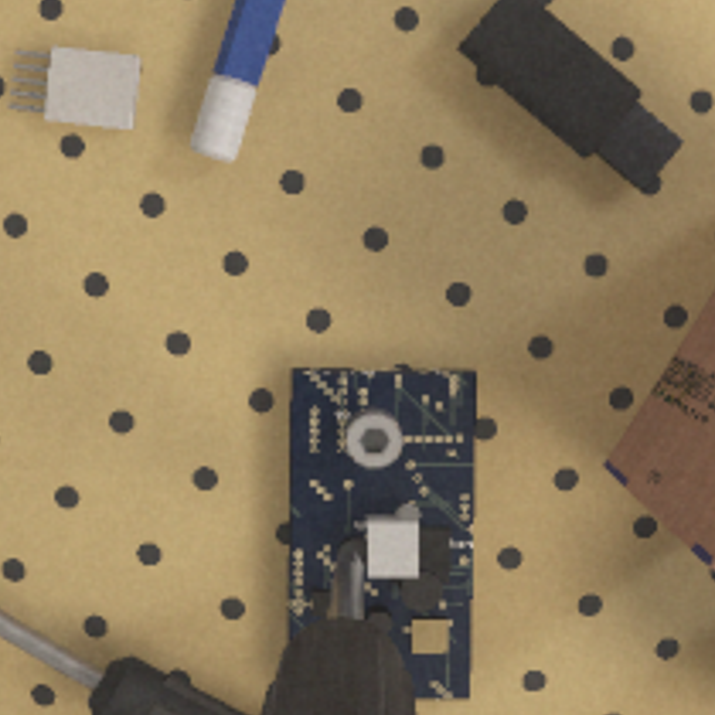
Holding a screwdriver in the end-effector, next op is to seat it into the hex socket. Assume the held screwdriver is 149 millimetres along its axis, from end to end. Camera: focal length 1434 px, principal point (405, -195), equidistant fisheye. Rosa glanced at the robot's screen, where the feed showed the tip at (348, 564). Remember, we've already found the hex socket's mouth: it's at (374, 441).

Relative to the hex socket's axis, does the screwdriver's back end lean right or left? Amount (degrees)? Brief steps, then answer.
Tip at (348, 564)
50 mm back along its center line: (344, 630)
If it were straight, that would be at (359, 659)
The difference has a component of 15.2 px left
At about 7.38 px/mm, that's 15.2 / 7.38 = 2.1 mm
Its back end leans asin(2.1 / 50) = 2° that way, so its tip points right
Answer: Left, 2°
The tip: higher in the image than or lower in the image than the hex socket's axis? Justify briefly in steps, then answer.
Tip at (348, 564), hex socket at (374, 441)
Gap along the axis ≈ 8.9 mm
Pushed straight in, it lands at (347, 551)
Its miss has a component of 109.7 px down in the image
Scale that way ≈ 5.37 px/mm
Offset = 109.7 / 5.37 = 20.4 mm
Answer: Lower
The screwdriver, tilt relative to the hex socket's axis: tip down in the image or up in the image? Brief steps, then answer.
Tip at (348, 564)
50 mm back along its center line: (344, 630)
If it were straight, that would be at (359, 659)
The difference has a component of 28.7 px up in the image
At about 6.59 px/mm, that's 28.7 / 6.59 = 4.4 mm
Its back end leans asin(4.4 / 50) = 5° that way, so its tip points down in the image
Answer: Down
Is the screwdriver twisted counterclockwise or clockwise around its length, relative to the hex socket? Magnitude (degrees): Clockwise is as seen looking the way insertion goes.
Hard to tell from this view: probably between 17° clockwise and 14° counterclockwise. I'd look again from closer, or from another side.
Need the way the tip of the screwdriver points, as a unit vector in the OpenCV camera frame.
[-0.03, 0.33, 0.94]
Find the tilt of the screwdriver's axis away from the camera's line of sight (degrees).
11°
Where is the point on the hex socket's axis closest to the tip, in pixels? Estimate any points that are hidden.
(376, 451)
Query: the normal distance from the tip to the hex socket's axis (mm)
21.0 mm
